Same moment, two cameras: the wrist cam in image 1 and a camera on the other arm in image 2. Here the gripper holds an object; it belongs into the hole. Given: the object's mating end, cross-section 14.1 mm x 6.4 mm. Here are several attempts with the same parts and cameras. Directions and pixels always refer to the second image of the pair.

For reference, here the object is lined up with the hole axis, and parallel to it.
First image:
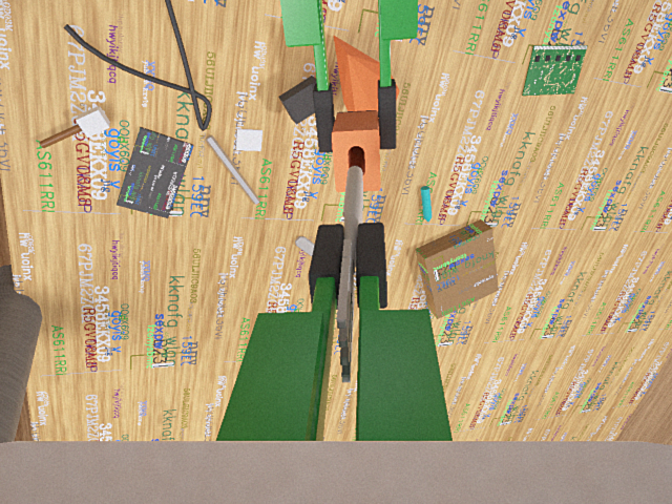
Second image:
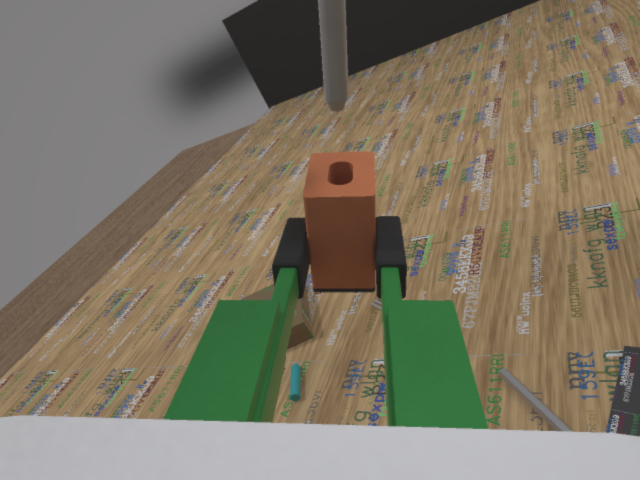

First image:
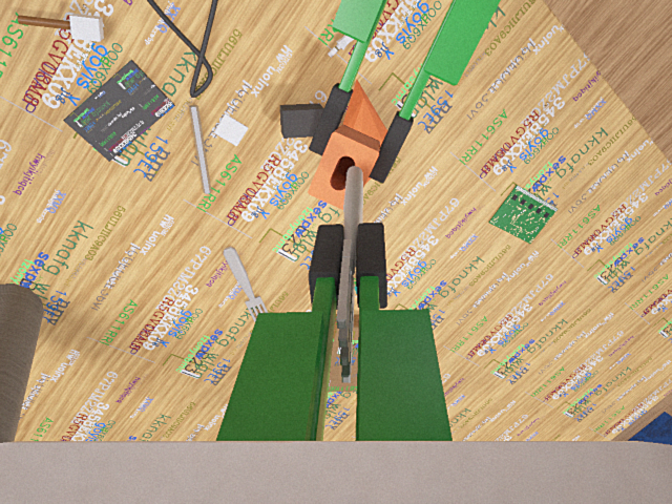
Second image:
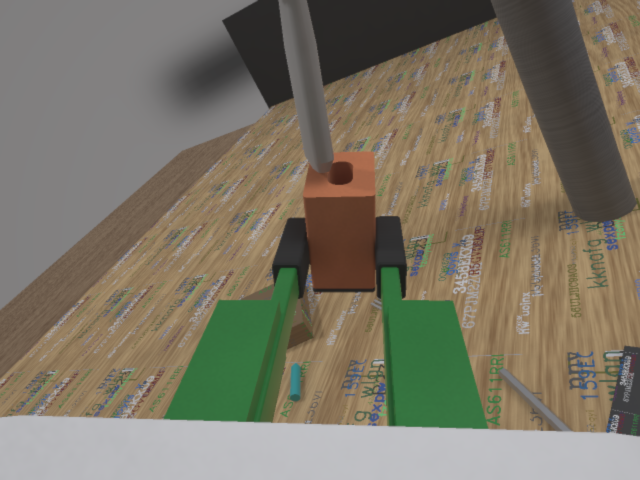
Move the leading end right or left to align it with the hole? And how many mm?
Right, 6 mm
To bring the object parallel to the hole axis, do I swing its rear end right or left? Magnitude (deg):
Right, 5°

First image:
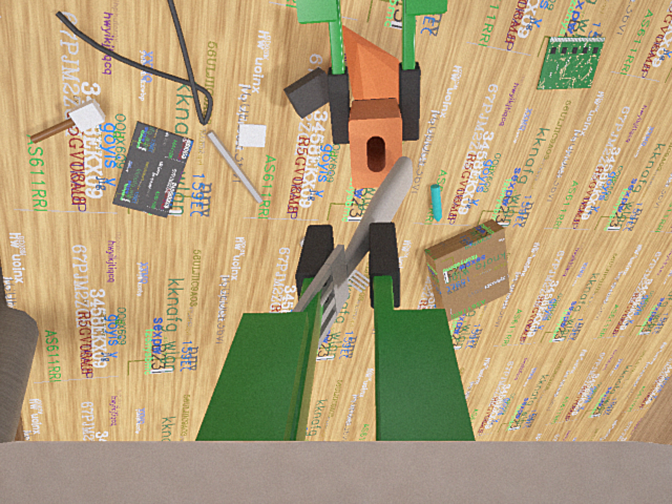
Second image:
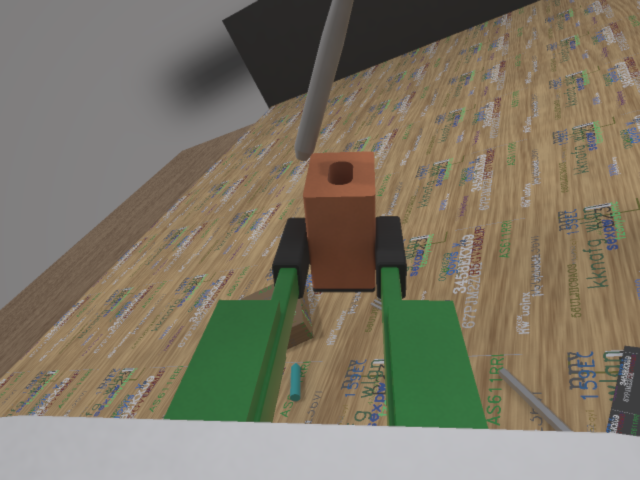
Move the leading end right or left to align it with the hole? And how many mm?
Right, 12 mm
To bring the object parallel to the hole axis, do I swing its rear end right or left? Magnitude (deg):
Left, 19°

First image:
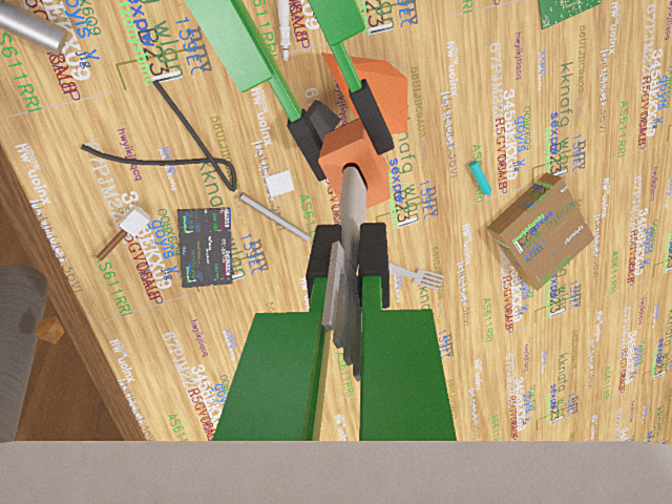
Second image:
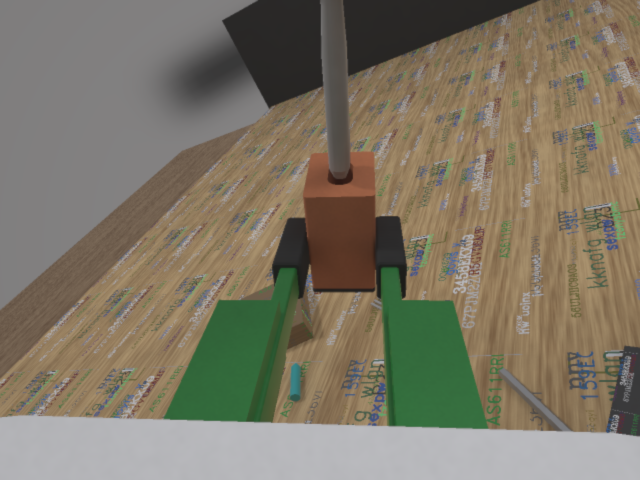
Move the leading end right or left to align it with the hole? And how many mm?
0 mm
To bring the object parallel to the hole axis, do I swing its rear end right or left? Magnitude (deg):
0°

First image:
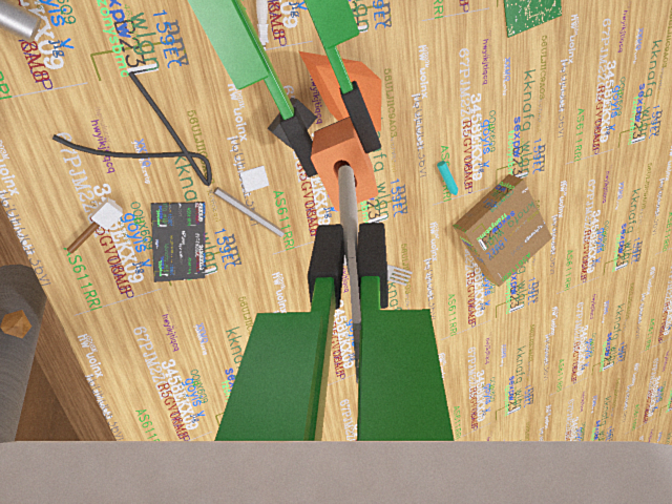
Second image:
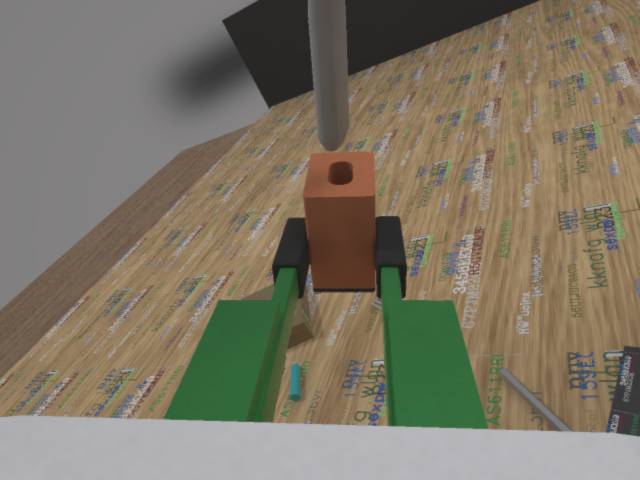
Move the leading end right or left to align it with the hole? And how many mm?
Right, 1 mm
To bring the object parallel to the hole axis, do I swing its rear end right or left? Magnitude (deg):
0°
